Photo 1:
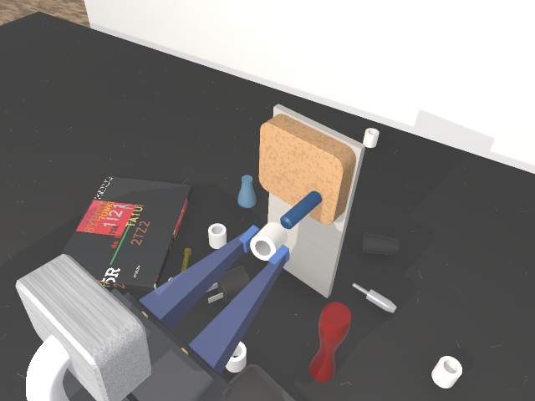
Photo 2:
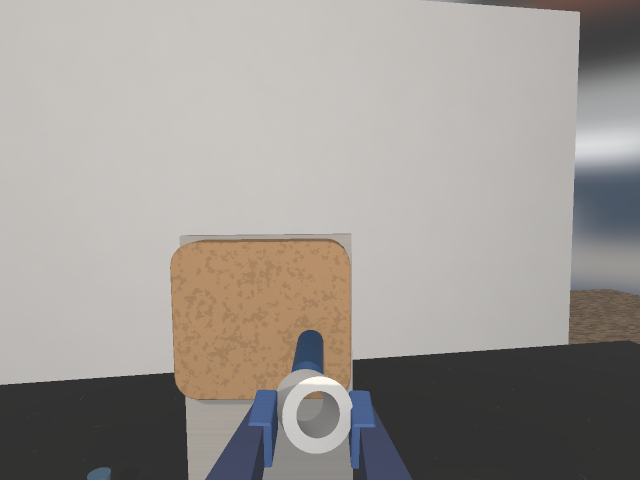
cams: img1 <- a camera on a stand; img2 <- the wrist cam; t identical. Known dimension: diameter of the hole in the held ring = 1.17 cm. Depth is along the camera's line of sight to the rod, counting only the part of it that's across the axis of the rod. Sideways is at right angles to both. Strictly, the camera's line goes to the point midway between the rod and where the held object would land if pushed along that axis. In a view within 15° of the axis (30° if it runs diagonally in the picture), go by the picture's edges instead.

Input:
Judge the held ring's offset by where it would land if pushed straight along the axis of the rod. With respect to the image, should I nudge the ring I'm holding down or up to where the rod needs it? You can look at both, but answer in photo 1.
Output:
up

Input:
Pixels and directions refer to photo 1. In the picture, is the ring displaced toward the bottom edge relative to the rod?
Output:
Yes

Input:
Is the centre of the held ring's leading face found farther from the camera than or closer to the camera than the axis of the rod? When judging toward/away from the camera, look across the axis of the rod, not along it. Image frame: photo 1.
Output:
Farther

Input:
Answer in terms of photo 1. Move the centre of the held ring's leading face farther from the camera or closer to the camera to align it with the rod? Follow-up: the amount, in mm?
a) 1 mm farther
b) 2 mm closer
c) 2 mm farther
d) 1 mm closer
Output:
b

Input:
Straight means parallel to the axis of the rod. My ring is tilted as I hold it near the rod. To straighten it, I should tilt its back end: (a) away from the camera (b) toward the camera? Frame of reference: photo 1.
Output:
a

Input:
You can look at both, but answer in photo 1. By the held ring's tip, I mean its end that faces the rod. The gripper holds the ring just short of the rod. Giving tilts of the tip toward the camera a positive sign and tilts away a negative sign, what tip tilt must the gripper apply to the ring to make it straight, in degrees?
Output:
+20°
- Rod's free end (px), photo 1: (284, 224)
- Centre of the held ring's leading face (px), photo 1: (275, 234)
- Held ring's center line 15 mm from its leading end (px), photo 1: (266, 244)
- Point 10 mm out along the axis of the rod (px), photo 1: (275, 231)
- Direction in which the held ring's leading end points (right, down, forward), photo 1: [0.43, -0.39, 0.82]
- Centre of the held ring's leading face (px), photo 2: (304, 401)
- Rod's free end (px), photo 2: (306, 379)
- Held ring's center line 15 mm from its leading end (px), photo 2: (314, 410)
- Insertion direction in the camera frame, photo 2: [0.01, -0.08, 1.00]
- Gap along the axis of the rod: 10 mm
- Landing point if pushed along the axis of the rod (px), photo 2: (306, 387)
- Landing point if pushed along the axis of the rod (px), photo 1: (284, 226)
